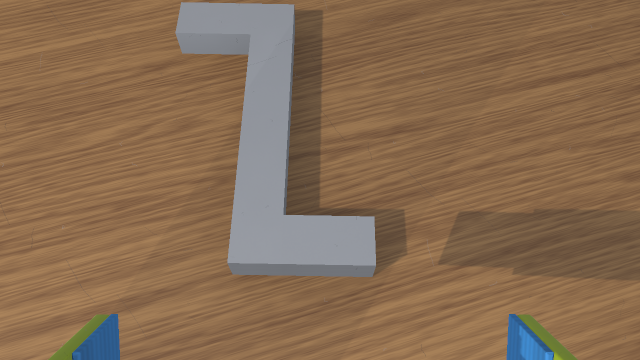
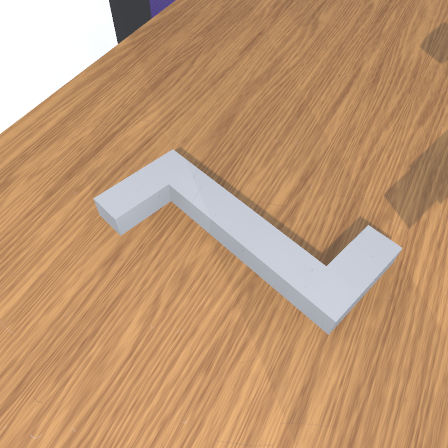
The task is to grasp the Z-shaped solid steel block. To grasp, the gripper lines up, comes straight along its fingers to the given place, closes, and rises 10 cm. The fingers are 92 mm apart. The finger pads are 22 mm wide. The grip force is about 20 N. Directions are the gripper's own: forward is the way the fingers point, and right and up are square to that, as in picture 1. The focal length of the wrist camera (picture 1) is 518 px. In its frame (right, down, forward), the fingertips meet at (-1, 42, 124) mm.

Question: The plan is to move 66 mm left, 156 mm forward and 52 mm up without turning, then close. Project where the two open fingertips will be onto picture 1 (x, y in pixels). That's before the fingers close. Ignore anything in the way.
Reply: (100, 122) and (276, 123)

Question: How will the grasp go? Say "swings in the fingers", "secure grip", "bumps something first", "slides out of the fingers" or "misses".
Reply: bumps something first
